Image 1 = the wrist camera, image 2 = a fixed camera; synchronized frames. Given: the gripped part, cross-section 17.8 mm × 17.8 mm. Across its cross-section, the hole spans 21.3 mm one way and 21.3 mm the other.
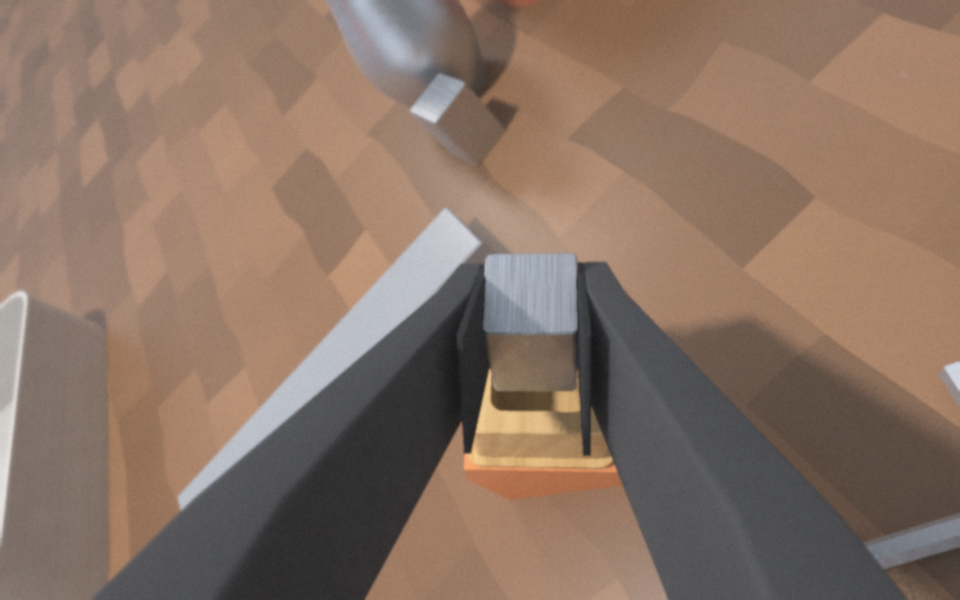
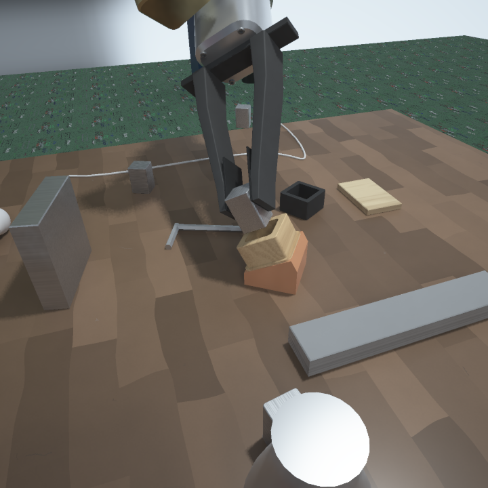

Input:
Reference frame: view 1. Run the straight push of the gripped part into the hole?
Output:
Yes. It's lined up and straight, so push it straight in.
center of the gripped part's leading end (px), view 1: [535, 354]
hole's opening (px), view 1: [538, 367]
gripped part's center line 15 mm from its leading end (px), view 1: [532, 321]
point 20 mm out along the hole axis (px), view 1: [535, 324]
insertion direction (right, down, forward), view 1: [0.10, 0.51, 0.85]
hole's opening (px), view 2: [261, 230]
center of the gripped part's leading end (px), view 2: [258, 224]
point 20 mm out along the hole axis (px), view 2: [247, 205]
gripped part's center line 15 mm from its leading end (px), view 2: [247, 205]
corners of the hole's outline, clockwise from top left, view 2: [253, 226], [279, 217], [271, 234], [243, 242]
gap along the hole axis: 5.2 mm
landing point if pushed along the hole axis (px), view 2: [262, 230]
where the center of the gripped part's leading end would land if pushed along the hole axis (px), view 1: [536, 364]
